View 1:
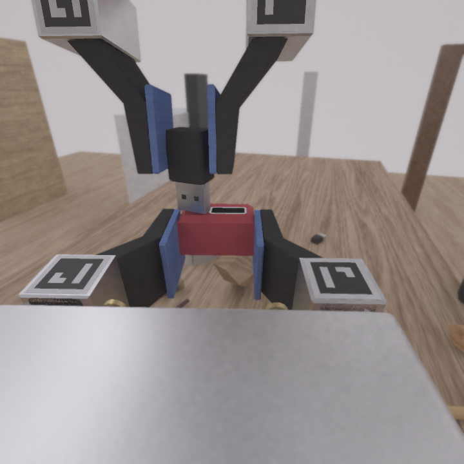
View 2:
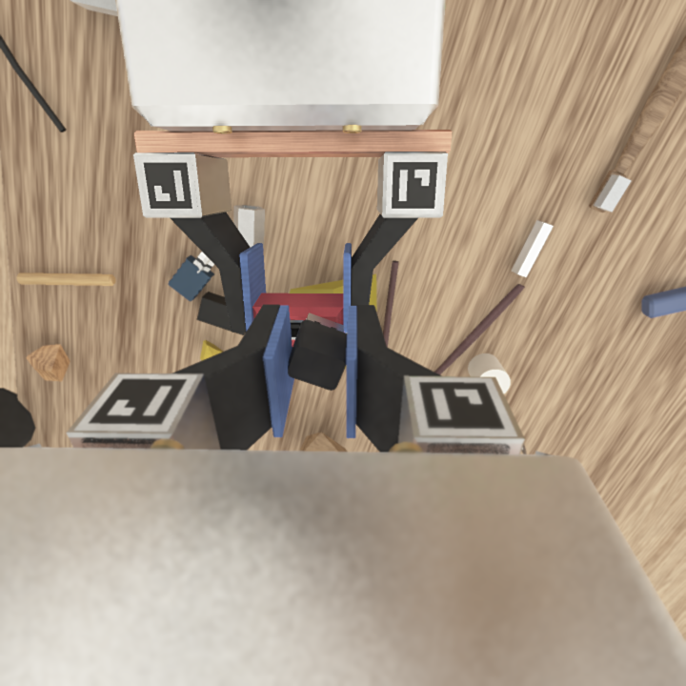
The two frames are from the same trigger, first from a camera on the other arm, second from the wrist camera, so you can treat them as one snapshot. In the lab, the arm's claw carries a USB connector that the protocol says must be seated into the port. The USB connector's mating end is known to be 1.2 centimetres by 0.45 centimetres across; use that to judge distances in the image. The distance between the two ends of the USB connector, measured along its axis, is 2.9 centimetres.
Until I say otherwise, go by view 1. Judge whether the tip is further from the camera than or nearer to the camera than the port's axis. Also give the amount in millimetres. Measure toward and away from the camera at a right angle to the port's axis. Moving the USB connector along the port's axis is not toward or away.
0.7 mm nearer
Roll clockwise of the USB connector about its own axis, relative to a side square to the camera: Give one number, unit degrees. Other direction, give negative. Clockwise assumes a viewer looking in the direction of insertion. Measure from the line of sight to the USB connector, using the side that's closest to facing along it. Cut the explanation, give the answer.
+30.8
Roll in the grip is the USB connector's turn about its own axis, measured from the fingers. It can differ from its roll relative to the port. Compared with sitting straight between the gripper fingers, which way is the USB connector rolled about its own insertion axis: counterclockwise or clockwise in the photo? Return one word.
clockwise
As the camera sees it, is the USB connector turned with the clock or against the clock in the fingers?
with
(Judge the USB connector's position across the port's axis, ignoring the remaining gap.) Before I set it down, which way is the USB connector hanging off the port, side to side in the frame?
Left
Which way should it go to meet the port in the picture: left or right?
Right
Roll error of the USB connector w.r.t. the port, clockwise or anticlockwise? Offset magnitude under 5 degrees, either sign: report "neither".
clockwise
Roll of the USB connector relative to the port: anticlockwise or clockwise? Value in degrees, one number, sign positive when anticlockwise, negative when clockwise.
-20.7
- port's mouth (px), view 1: [228, 210]
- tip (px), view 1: [194, 210]
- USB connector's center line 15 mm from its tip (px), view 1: [191, 171]
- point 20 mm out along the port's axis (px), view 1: [227, 158]
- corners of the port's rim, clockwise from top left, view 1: [212, 207], [244, 207], [244, 213], [211, 212]
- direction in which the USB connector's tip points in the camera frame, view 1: [0.00, 0.89, 0.45]
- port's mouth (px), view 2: [284, 329]
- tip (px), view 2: [324, 325]
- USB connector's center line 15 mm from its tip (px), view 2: [320, 345]
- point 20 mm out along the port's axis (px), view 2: [273, 358]
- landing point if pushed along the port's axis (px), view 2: [324, 323]
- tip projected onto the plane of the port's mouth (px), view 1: [194, 212]
